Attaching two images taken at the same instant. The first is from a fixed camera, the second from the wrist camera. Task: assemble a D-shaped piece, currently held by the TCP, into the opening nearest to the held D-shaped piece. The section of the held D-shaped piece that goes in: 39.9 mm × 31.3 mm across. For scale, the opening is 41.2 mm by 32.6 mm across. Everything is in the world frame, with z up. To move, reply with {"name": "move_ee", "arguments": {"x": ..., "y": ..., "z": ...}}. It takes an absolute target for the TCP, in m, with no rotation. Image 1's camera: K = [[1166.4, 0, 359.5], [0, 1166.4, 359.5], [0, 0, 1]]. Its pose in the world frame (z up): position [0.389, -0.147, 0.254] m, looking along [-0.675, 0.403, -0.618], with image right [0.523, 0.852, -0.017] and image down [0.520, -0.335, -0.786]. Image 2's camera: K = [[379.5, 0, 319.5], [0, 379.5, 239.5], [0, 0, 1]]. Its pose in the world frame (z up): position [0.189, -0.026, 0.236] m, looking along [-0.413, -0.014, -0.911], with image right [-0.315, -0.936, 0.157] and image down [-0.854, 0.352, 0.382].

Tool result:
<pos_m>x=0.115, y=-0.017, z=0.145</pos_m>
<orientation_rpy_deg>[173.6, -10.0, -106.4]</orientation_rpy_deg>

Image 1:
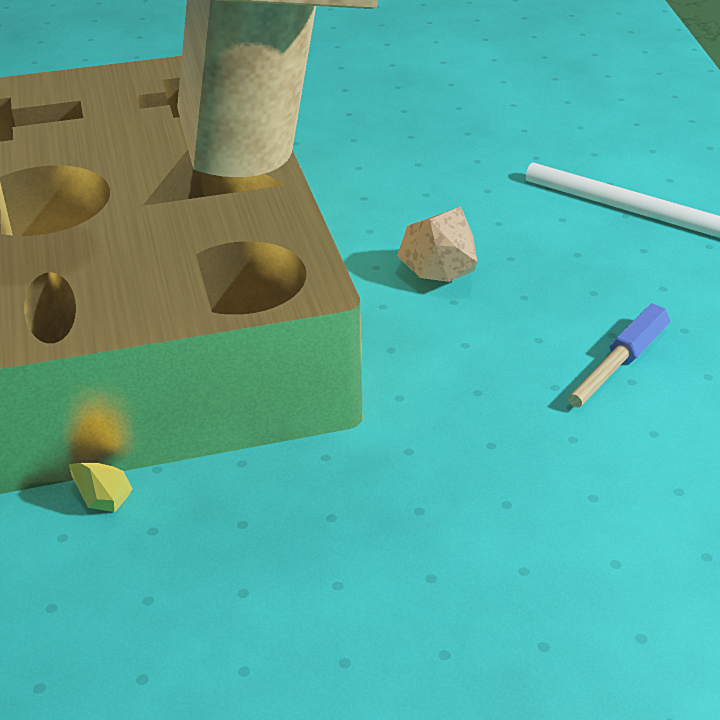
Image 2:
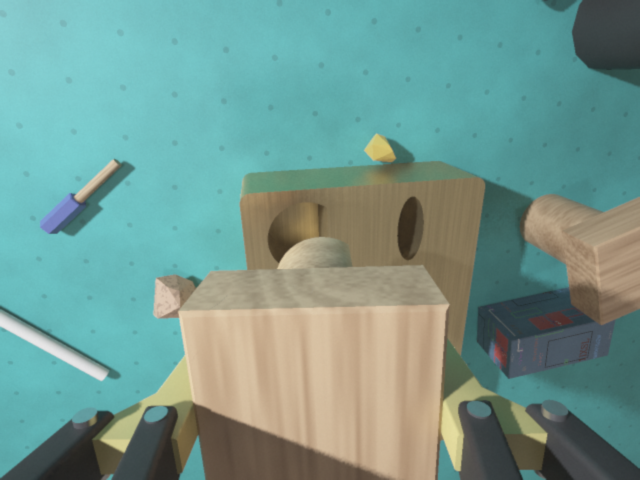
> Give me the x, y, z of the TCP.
x=0.115, y=-0.017, z=0.145
